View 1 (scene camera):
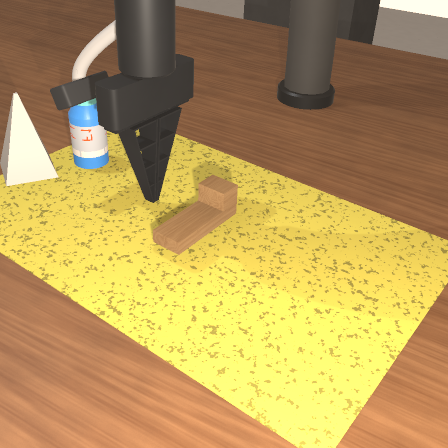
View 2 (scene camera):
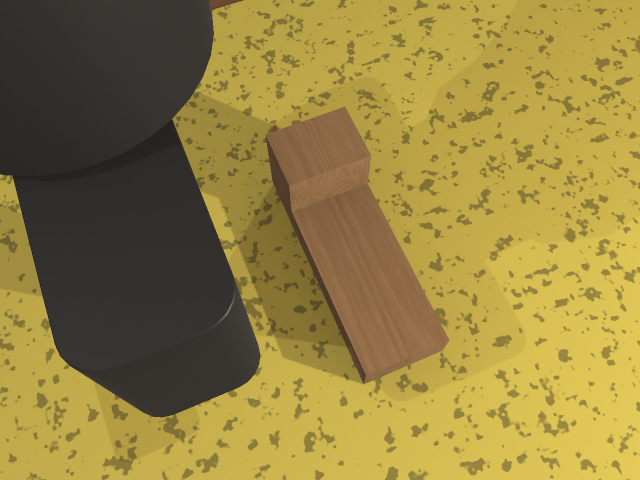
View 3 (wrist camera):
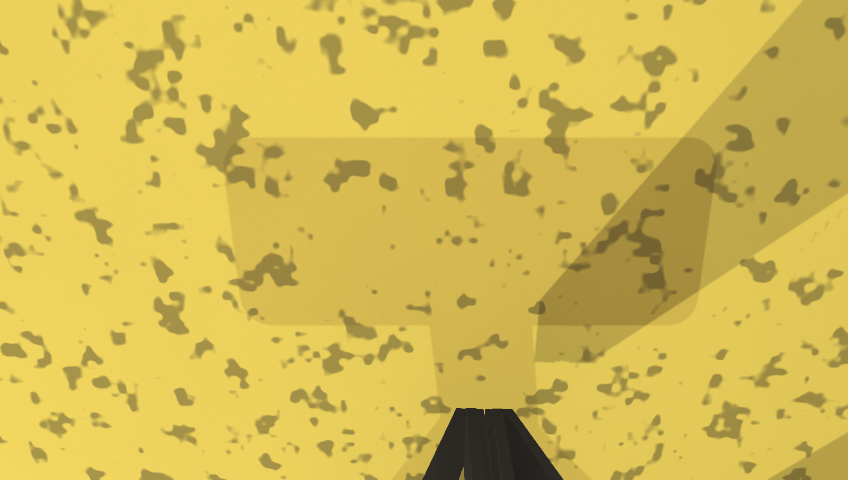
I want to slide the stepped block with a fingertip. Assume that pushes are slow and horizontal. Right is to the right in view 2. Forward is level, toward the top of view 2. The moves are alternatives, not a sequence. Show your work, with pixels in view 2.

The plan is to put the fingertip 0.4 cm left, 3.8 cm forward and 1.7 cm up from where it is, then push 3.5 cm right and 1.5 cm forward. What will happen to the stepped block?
Center of mass: (343, 228)
Path: (194, 204) to (286, 170)
Looking along the push, its line passes 2.7 cm left of the center of mass.
Pushing on the left turns it clockwise.
Answer: It slides, and turns clockwise by about 10° (seen from above).

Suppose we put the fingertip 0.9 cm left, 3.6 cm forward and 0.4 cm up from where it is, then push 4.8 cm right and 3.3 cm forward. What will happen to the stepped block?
Center of mass: (343, 228)
Path: (187, 222) to (307, 152)
Looking along the push, its line passes 3.8 cm left of the center of mass.
Pushing on the left turns it clockwise.
Answer: It slides, and turns clockwise by about 25° (seen from above).

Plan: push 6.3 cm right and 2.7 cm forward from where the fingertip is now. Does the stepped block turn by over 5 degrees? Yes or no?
Center of mass: (343, 228)
Path: (205, 310) to (367, 246)
Looking along the push, its line passes 1.0 cm right of the center of mass.
Pushing on the right turns it counterclockwise.
Answer: Yes

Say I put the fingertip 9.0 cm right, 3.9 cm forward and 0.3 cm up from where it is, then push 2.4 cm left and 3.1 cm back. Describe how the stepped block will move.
Center of mass: (343, 228)
Path: (432, 216) to (376, 288)
Looking along the push, its line passes 2.5 cm left of the center of mass.
Pushing on the left turns it clockwise.
Answer: It slides, and turns clockwise by about 25° (seen from above).
